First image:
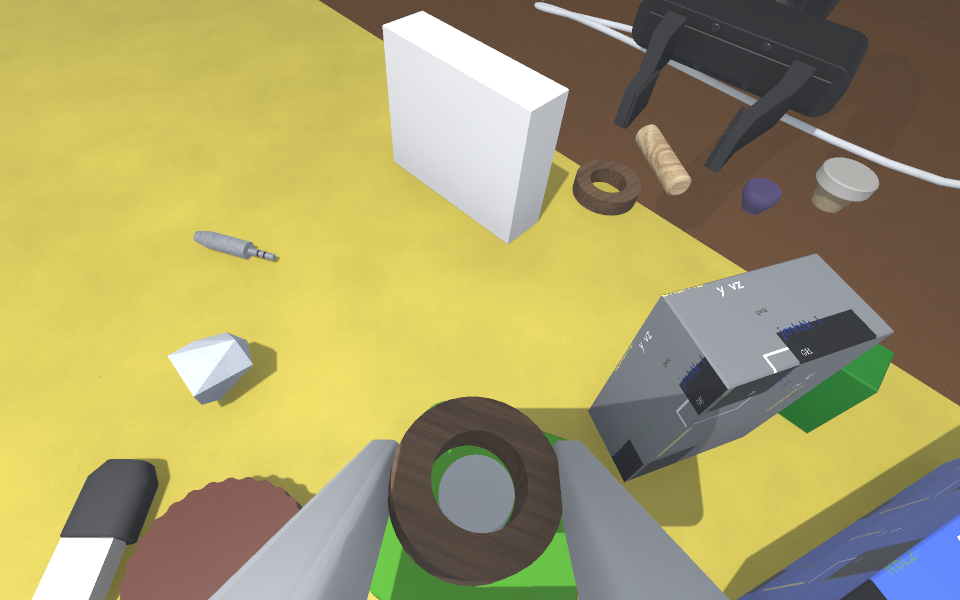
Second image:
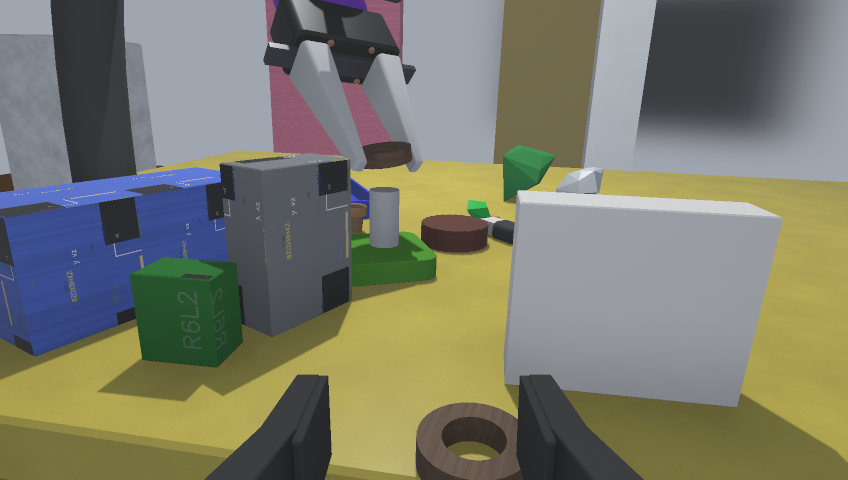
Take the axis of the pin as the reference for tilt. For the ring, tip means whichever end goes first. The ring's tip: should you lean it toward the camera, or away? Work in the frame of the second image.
toward
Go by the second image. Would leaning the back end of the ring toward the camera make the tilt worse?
Yes
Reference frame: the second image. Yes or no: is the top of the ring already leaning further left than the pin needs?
yes
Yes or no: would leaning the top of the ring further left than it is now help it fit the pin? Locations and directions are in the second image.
no
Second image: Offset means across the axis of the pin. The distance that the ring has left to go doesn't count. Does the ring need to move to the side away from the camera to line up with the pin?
No
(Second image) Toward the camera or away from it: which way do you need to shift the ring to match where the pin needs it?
Toward
